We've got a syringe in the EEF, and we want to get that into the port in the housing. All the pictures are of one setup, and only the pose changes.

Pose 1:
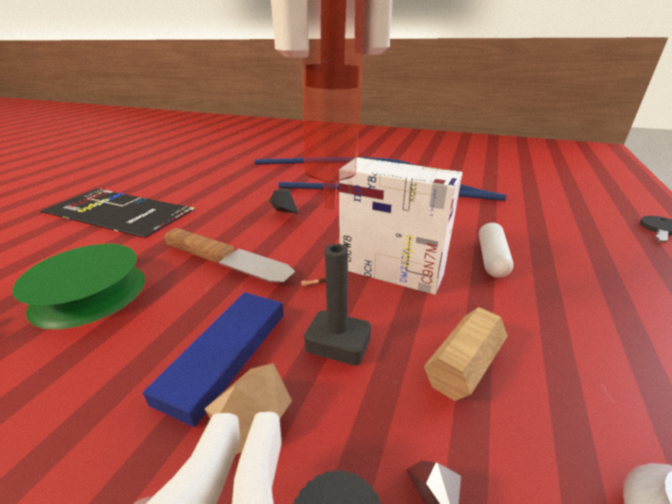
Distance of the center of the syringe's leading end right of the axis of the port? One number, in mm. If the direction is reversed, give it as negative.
-2.4
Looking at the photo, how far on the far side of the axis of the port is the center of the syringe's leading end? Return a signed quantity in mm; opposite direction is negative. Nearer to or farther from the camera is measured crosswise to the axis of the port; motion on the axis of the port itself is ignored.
-3.6

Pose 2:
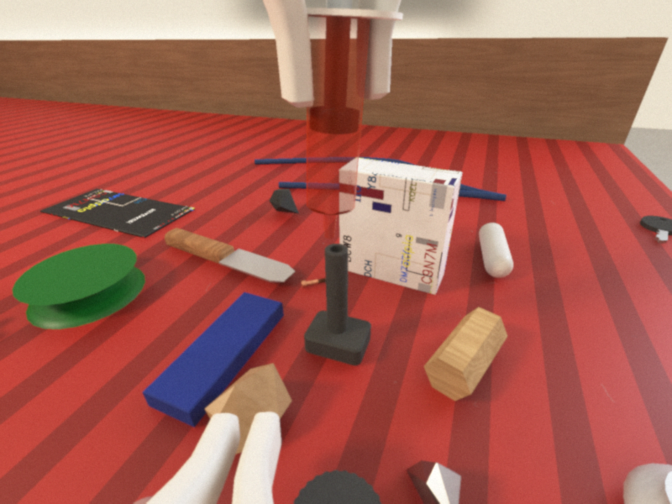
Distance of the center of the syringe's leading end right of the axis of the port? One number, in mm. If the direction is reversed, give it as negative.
-2.9
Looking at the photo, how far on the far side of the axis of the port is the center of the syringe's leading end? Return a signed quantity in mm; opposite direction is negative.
-2.5

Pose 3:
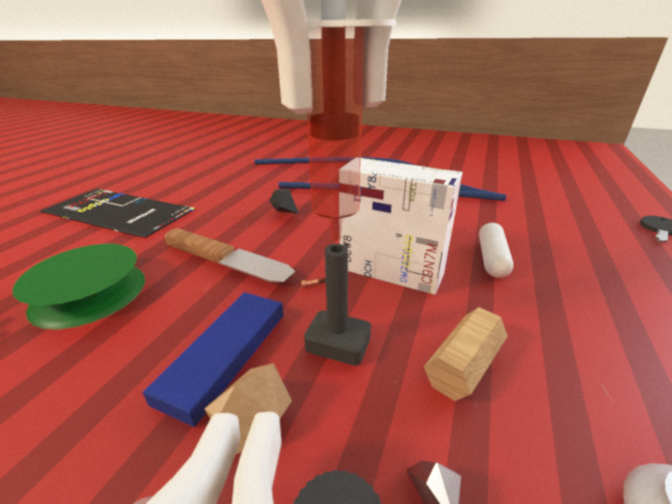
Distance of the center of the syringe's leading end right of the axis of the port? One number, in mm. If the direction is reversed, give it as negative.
0.0
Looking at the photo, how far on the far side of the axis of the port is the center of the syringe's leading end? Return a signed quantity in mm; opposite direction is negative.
0.0

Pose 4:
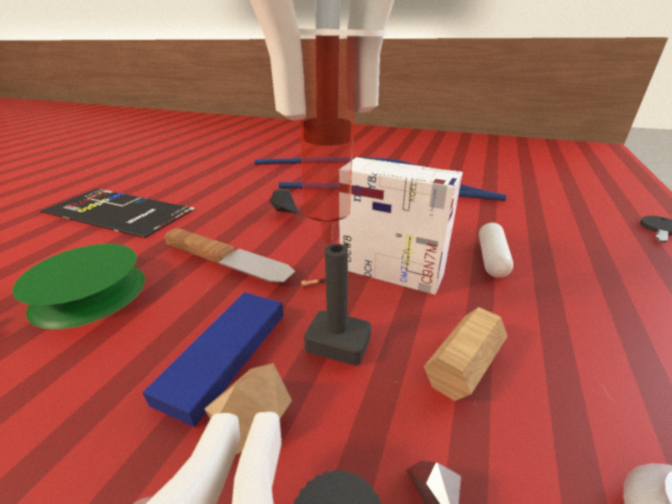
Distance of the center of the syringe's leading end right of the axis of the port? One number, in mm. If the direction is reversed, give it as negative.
-4.0
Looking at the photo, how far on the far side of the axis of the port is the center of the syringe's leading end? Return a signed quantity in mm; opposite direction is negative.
1.6

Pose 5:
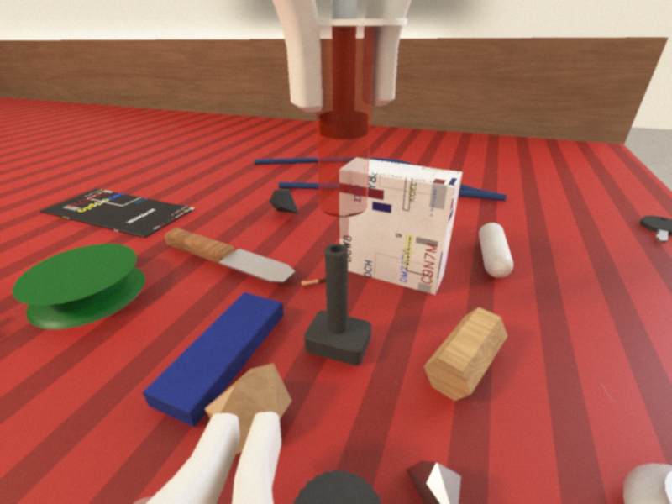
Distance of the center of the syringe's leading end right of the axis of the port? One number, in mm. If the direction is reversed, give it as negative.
3.0
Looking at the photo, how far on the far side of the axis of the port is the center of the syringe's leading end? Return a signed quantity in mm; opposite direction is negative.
1.1

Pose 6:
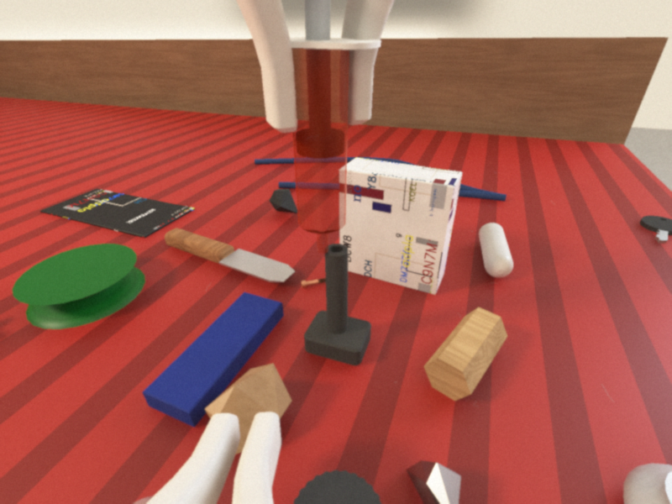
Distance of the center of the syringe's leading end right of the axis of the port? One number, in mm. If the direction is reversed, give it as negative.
-5.9
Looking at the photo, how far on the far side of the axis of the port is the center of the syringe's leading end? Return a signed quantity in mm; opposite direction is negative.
-1.9

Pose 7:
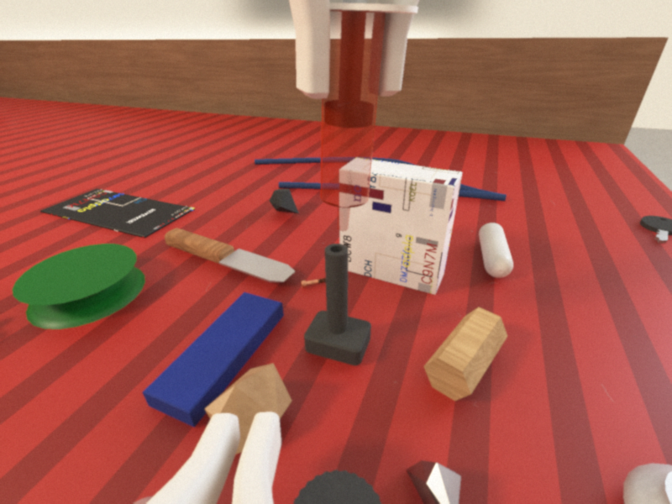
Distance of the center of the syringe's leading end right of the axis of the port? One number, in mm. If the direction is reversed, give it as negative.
2.8
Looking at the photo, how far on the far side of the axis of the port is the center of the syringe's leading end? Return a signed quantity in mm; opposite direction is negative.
1.3

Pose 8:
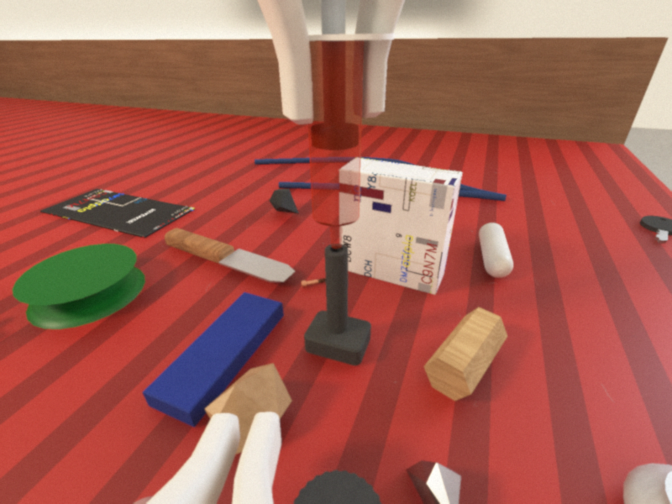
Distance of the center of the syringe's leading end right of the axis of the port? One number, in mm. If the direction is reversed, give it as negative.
0.1
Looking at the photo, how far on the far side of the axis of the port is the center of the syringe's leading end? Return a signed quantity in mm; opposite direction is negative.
-0.1
